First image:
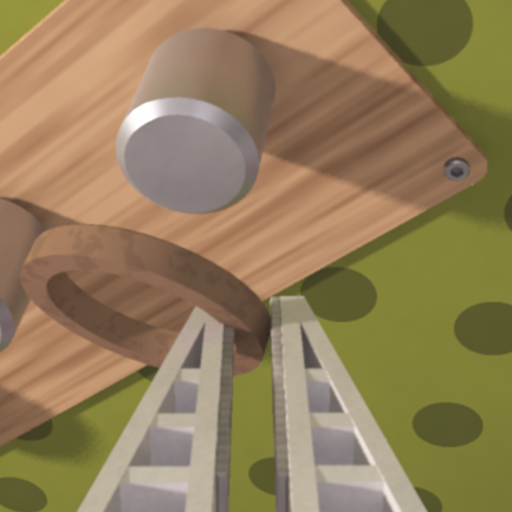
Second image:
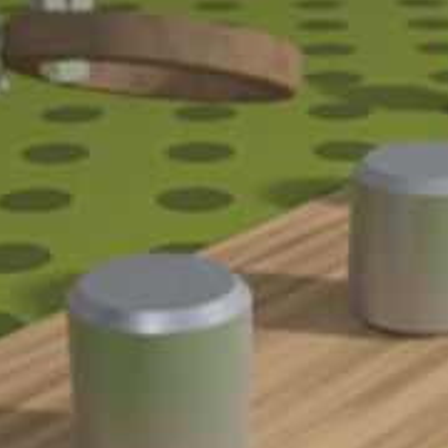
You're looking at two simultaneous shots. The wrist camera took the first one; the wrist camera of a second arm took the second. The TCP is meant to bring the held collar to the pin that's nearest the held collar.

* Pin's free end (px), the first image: [184, 165]
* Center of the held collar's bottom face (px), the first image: [152, 290]
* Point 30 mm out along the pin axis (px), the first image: [142, 293]
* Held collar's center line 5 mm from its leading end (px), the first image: [140, 320]
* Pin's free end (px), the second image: [157, 281]
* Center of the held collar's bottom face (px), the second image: [149, 81]
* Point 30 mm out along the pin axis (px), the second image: [151, 48]
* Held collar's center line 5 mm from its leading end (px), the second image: [153, 40]
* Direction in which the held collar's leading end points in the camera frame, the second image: [-0.10, 0.98, 0.16]
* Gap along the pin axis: 24.9 mm
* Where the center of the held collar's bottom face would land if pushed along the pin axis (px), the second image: [154, 269]
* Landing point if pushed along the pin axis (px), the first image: [185, 185]
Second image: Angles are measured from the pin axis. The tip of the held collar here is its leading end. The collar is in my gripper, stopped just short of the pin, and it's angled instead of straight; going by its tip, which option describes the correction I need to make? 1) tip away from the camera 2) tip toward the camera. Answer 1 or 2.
1
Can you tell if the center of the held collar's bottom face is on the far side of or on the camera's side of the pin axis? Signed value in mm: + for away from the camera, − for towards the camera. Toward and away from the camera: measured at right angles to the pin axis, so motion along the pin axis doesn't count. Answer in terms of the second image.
4.4
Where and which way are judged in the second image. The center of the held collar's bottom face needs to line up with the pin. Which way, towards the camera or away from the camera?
Towards
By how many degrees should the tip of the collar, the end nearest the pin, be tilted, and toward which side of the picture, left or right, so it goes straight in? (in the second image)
7.4° to the right
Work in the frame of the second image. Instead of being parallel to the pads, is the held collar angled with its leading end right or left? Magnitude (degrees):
Left, 16.7 degrees
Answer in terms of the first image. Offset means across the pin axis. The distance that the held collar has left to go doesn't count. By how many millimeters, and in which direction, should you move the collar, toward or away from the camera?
4.2 mm toward the camera
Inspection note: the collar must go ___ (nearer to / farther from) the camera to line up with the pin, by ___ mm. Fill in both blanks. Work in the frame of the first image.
Nearer to, 4.2 mm
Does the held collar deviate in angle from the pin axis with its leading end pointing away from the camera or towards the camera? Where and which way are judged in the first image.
Towards
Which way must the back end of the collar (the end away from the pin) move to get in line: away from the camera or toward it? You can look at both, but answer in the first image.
Toward it
